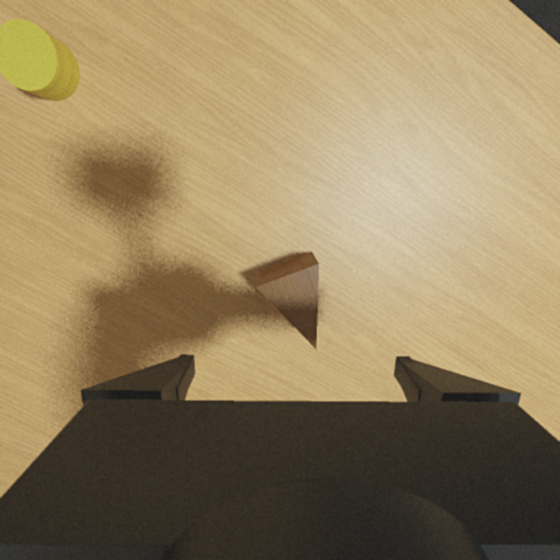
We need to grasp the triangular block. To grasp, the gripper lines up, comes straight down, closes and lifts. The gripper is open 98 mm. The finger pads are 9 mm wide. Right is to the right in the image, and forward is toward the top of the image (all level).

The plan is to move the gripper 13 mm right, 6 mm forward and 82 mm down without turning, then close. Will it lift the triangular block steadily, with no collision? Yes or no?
Yes

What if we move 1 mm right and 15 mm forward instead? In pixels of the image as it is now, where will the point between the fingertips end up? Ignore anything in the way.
(296, 336)

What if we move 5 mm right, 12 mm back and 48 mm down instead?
(299, 343)
